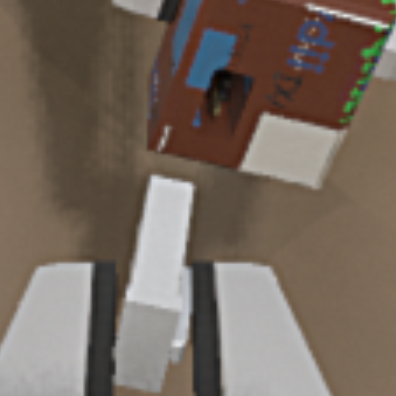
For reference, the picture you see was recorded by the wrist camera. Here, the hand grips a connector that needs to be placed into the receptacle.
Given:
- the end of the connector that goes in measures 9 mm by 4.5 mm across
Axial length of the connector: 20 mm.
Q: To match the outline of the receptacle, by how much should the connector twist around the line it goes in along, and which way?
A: Clockwise, 6°.
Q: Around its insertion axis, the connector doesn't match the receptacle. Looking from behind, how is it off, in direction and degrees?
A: Counter-clockwise by 6°
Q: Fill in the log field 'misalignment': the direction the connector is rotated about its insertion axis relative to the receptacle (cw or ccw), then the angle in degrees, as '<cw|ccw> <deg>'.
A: ccw 6
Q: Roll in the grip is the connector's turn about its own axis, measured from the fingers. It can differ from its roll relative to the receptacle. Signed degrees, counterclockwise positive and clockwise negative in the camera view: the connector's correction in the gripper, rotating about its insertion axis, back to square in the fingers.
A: 10°
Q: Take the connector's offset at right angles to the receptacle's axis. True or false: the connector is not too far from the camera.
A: True
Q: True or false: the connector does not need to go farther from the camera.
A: False
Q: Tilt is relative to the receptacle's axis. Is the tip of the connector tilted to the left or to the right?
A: The tip is tilted to the right.
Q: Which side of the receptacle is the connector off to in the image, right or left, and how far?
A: Left, 6.7 mm
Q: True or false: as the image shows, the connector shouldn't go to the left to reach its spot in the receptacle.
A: True
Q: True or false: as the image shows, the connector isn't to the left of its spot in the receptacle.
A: False
